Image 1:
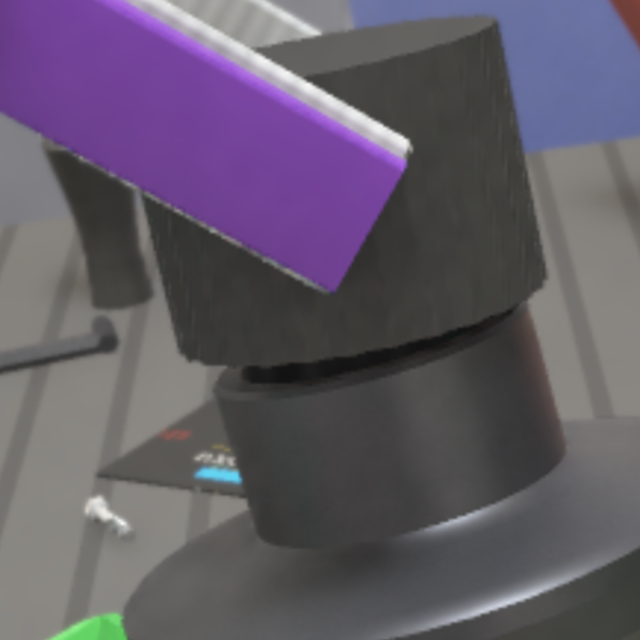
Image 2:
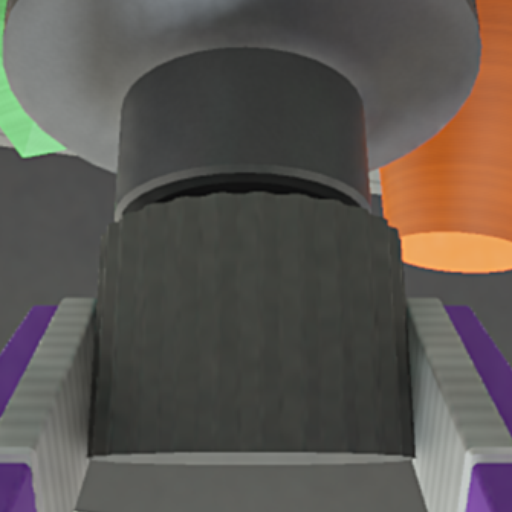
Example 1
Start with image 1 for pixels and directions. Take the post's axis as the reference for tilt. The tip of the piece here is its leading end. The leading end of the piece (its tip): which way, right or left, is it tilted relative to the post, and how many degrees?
Left, 4°
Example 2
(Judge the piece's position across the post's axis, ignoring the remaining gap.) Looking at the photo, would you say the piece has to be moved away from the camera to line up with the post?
No
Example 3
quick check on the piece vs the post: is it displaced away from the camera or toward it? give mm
away from the camera, 1 mm
